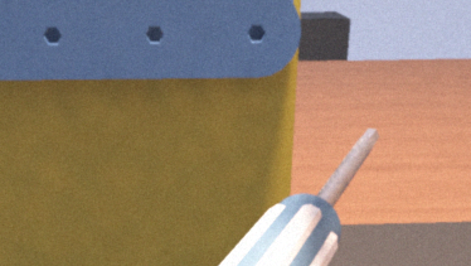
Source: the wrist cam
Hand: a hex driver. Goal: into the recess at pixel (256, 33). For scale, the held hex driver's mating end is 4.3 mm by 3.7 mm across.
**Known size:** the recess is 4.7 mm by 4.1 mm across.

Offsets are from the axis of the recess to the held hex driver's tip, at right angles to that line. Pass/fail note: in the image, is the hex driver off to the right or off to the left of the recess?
Off to the right
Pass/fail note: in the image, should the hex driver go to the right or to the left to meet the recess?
To the left
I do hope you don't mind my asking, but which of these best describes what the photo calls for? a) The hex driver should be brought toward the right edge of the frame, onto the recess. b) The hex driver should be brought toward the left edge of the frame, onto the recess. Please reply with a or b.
b
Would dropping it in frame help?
No
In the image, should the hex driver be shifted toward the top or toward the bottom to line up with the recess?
Toward the top
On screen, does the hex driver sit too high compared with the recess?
No
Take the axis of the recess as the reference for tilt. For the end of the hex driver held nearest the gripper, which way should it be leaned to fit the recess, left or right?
right
